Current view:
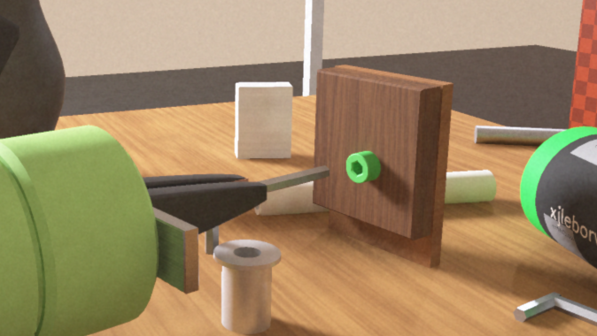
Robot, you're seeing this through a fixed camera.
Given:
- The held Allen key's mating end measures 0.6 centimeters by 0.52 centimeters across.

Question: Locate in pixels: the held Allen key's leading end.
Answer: (325, 171)
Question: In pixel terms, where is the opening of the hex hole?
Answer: (356, 168)
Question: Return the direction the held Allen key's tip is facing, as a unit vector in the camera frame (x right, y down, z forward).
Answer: [0.82, -0.14, 0.56]
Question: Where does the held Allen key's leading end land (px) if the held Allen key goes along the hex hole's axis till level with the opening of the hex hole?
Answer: (357, 163)
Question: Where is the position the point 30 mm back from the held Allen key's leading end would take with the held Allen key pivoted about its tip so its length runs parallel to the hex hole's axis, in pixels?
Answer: (275, 183)
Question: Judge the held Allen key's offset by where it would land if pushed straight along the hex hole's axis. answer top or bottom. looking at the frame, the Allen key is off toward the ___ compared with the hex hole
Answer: top
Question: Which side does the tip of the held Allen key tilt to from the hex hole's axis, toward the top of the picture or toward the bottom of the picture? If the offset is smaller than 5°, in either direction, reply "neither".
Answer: neither
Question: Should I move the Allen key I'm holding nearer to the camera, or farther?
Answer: I should move it farther.
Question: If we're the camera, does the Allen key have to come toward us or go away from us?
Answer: away from us
